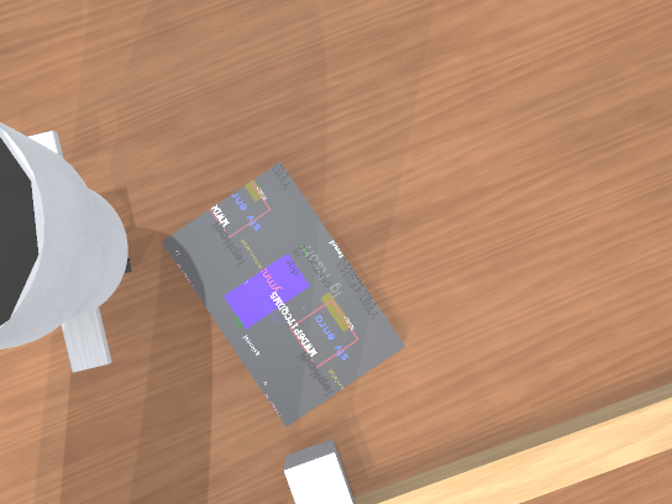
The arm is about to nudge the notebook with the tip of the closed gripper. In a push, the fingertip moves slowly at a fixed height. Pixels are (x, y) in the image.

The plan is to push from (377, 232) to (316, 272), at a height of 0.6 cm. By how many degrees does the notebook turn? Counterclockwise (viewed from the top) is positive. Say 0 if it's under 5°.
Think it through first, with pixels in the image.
In the image, it goes mostly left.
The center of mass is at (283, 293).
The push's line passes through the center of mass.
Pushing left, through the center of mass, slides it with almost no turn.
Answer: 0
